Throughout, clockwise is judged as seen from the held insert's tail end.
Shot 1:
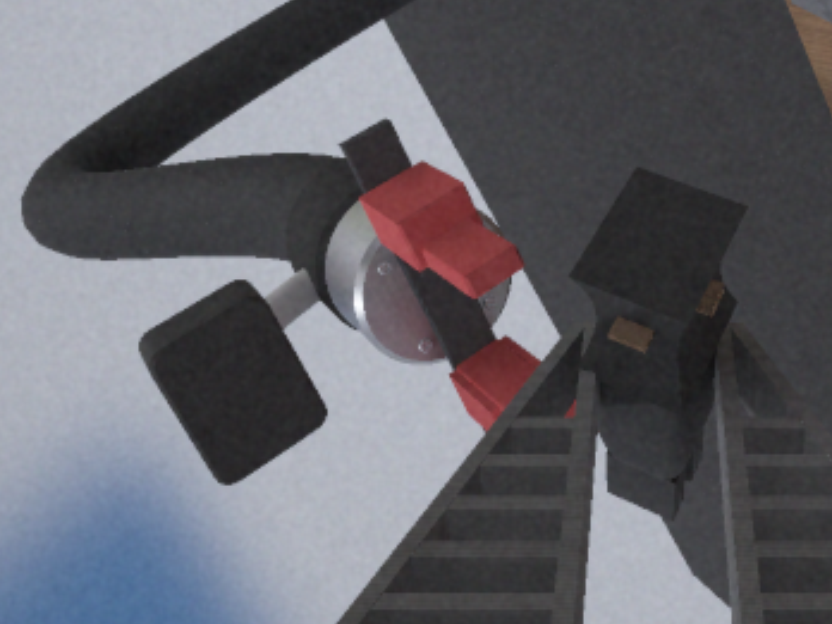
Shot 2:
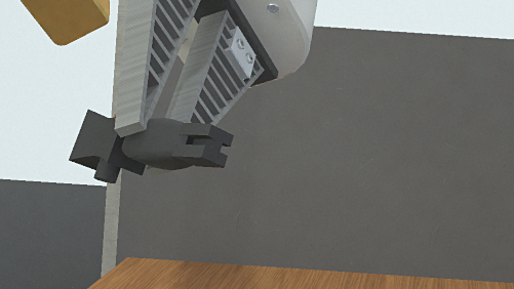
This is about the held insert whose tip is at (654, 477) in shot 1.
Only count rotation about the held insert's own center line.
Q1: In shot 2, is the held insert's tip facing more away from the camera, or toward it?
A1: toward
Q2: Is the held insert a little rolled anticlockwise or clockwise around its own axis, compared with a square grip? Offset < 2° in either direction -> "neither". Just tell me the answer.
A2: clockwise
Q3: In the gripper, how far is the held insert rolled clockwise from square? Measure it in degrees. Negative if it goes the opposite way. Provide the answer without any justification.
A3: 25
